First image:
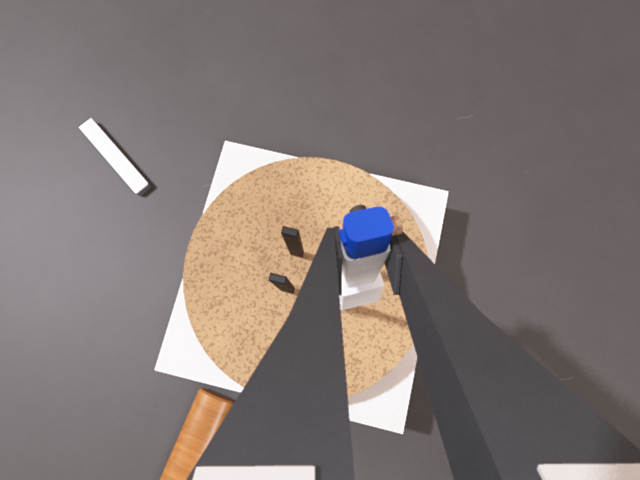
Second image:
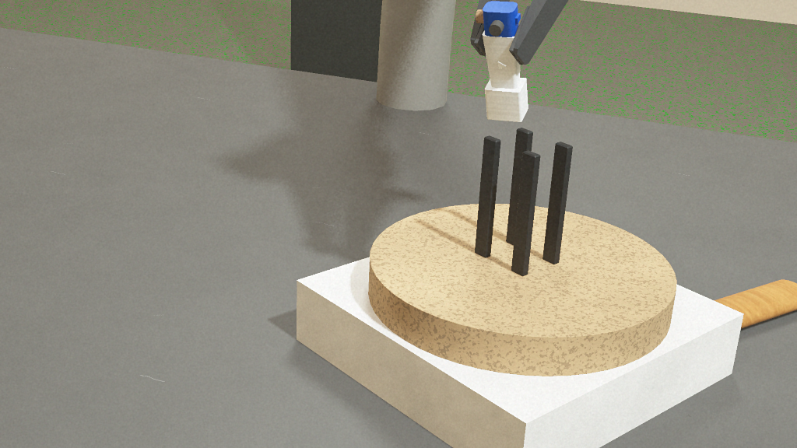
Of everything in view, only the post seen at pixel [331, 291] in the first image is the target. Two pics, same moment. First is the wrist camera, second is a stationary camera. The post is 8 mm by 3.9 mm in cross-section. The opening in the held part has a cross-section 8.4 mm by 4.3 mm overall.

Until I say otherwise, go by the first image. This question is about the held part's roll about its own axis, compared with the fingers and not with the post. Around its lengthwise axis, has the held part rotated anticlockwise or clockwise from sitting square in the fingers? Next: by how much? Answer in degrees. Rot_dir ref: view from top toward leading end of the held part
Anticlockwise, 14.3 deg
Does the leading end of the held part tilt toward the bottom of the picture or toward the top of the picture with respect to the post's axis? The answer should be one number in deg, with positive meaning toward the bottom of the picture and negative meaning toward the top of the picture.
17.3
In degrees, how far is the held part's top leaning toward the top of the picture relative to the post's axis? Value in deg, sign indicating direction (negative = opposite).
17.3
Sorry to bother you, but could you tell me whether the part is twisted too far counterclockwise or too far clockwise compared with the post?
Counterclockwise
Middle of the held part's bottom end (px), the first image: (355, 291)
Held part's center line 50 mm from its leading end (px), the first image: (366, 235)
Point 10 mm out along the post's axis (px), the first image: (331, 289)
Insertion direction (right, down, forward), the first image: [0.00, 0.20, 0.98]
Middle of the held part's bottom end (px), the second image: (507, 113)
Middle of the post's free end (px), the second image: (525, 129)
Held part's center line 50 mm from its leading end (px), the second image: (501, 22)
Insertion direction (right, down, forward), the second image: [-0.04, 0.92, 0.39]
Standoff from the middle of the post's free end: 5.7 mm
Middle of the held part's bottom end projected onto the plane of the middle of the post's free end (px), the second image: (506, 124)
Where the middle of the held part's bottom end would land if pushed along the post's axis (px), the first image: (354, 292)
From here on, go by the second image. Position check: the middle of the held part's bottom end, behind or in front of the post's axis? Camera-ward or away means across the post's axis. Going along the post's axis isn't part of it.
Behind
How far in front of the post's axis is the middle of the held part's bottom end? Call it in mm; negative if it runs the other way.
-5.4
